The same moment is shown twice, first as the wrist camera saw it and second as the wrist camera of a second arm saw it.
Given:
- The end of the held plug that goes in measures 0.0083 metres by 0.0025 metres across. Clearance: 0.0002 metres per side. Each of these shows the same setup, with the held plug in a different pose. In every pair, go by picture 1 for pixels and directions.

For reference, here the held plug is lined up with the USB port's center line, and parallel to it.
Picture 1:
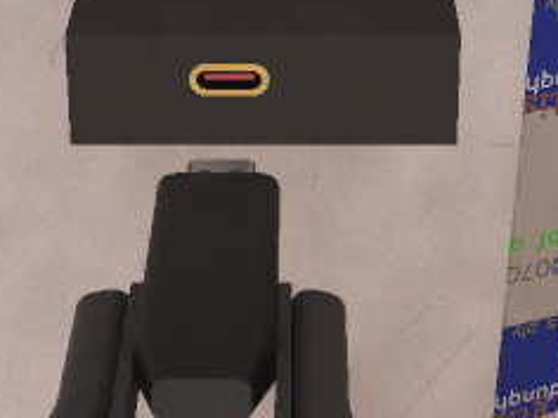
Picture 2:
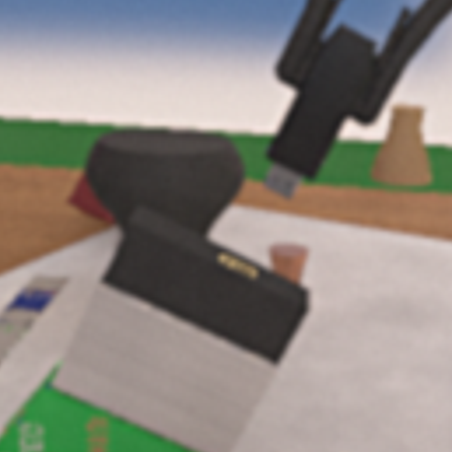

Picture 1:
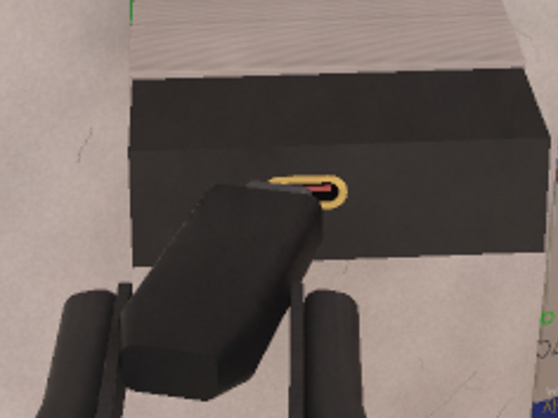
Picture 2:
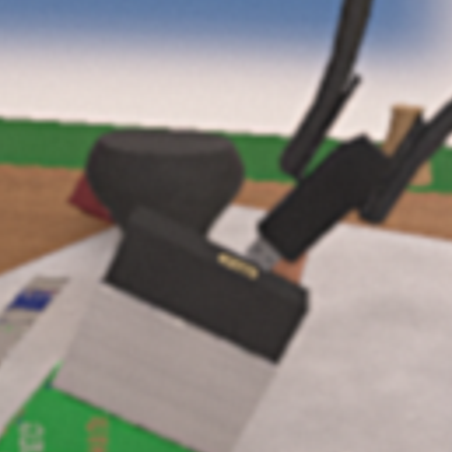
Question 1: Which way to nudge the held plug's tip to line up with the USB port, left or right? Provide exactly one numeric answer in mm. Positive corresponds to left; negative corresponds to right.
-3.0
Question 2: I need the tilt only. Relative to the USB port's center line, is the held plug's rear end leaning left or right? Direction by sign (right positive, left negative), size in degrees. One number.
-16
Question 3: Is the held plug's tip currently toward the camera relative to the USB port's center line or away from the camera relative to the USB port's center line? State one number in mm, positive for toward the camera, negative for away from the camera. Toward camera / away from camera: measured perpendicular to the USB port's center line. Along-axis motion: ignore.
2.9
